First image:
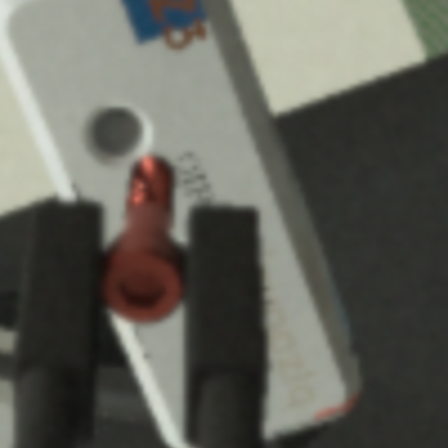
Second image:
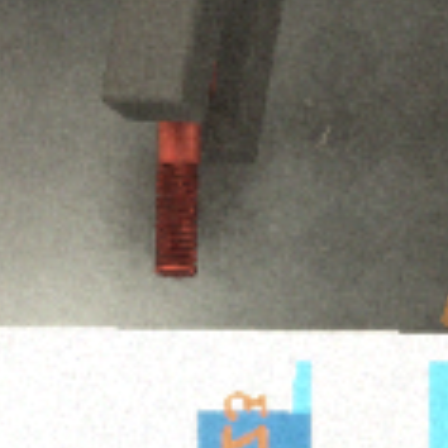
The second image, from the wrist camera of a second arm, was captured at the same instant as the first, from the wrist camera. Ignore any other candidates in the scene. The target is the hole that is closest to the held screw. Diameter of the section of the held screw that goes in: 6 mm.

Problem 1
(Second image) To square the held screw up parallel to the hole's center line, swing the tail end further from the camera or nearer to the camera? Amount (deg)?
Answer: Further, 2°

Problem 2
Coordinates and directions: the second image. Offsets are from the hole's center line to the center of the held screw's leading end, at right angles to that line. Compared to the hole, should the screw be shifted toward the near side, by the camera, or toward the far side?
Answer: Toward the near side, 3.6 mm.
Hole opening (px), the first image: (117, 134)
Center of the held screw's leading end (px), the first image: (152, 175)
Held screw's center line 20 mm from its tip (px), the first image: (146, 245)
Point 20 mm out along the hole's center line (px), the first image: (112, 195)
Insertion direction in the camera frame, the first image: [0.00, -0.42, 0.91]
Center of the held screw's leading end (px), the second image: (175, 273)
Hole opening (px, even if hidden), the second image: (149, 343)
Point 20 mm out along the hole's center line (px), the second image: (152, 194)
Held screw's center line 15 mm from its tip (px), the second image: (178, 163)
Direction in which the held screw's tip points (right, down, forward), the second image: [-0.02, 0.99, -0.10]
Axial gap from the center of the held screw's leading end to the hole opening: 10.4 mm
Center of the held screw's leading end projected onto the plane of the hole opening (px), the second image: (174, 350)
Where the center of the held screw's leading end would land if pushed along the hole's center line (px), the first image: (153, 145)
